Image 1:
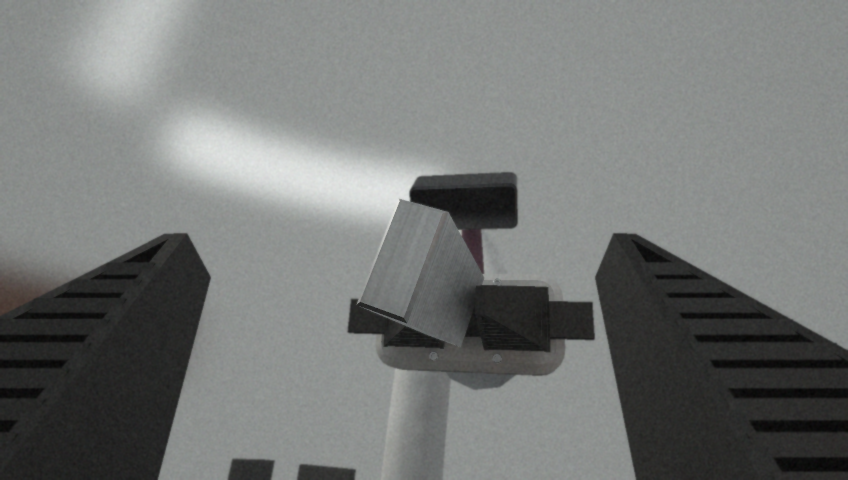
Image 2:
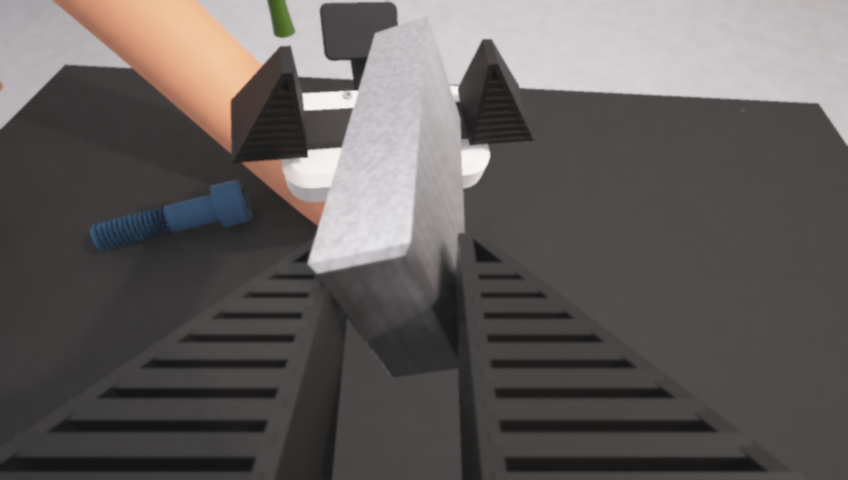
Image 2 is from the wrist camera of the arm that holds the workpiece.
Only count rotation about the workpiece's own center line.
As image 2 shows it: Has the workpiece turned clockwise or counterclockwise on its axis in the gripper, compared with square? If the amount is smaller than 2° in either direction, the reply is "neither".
Counterclockwise
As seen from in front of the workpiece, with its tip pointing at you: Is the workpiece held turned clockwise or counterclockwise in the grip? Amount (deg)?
18° clockwise
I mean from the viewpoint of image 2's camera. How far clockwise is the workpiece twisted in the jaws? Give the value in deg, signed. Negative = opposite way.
-18
